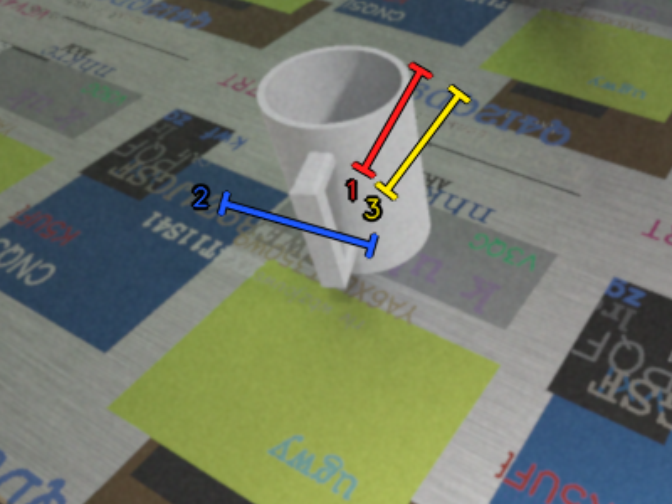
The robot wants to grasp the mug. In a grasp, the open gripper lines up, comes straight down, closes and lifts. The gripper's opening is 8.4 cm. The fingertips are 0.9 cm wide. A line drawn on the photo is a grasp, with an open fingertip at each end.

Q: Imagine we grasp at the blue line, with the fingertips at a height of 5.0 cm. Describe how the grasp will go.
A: It's held firmly, and lifts cleanly.
